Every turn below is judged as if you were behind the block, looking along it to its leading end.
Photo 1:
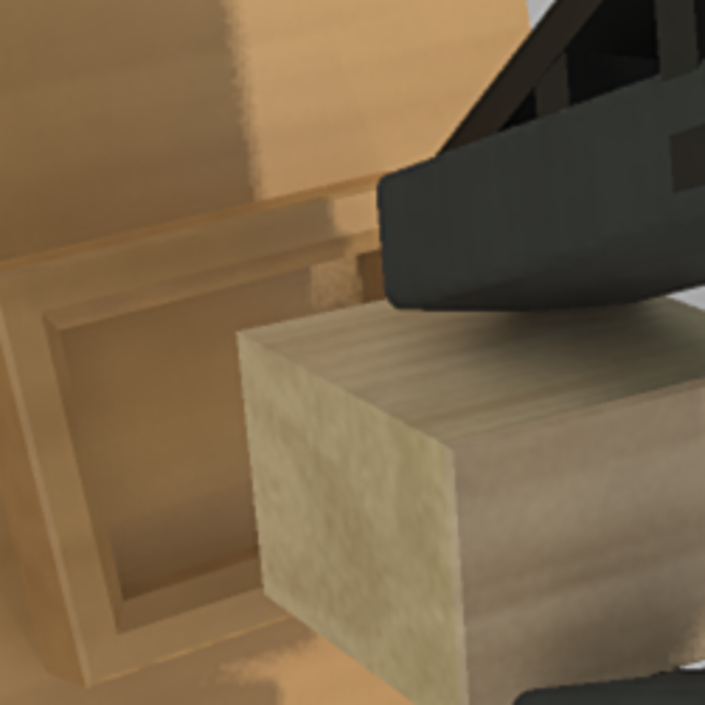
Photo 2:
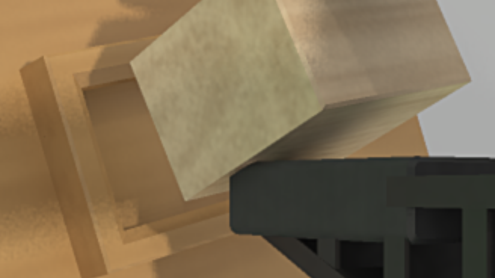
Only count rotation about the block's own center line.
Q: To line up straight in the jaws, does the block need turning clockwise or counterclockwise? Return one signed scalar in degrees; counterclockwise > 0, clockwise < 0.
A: -11
